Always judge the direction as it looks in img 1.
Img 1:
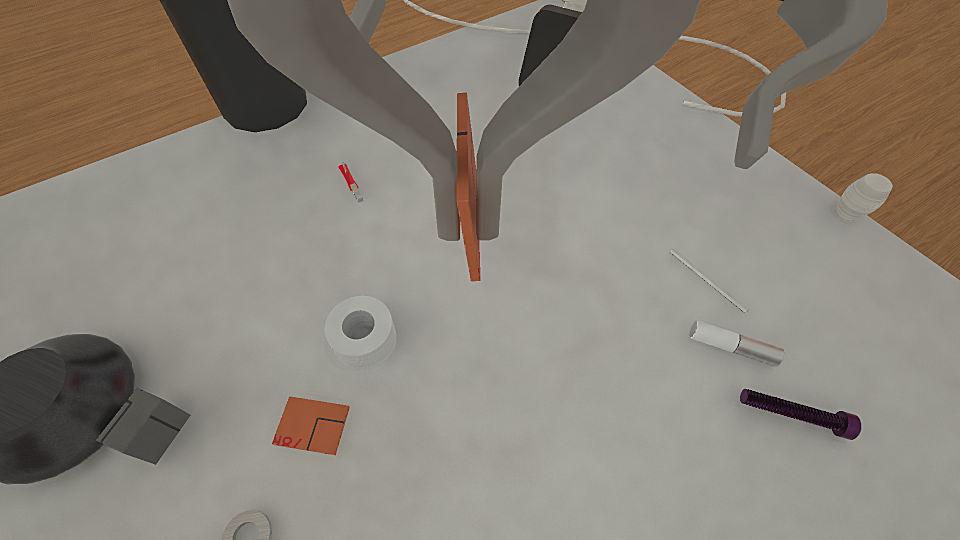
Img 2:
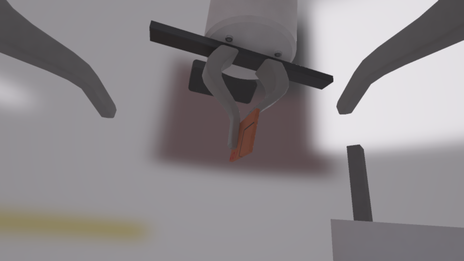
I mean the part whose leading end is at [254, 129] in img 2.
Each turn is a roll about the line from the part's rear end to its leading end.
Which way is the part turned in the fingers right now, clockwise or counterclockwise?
Counterclockwise
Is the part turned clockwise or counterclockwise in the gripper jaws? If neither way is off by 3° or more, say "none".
Counterclockwise
